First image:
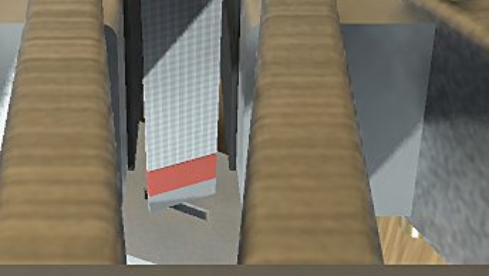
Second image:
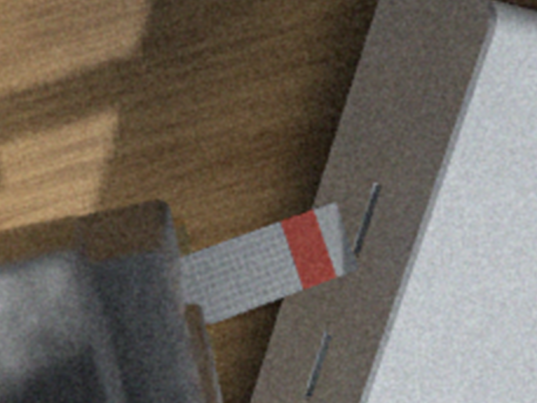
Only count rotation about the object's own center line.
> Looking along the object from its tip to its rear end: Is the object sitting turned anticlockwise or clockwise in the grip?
Clockwise
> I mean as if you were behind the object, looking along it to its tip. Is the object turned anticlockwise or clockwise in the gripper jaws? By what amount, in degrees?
20 degrees anticlockwise
